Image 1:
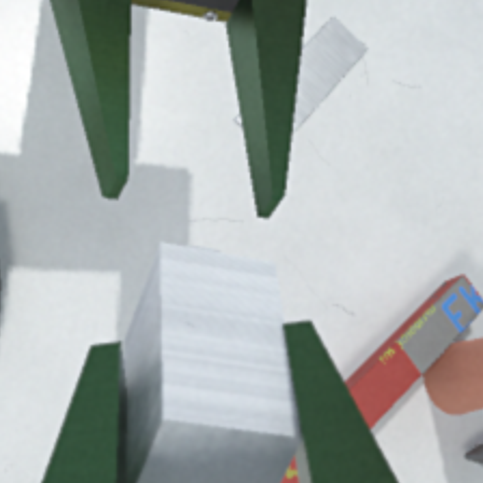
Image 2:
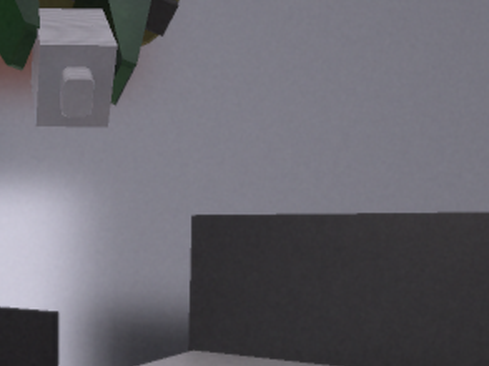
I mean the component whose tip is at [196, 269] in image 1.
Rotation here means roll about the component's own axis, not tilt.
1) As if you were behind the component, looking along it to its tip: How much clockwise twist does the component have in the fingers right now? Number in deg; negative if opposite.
20

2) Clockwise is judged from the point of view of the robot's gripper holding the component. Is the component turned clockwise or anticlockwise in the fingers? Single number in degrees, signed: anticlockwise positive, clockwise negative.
-20

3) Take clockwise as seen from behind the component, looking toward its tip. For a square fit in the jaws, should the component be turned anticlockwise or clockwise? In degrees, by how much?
20° anticlockwise

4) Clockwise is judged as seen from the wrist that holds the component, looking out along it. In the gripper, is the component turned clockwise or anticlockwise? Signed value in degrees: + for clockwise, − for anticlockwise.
20
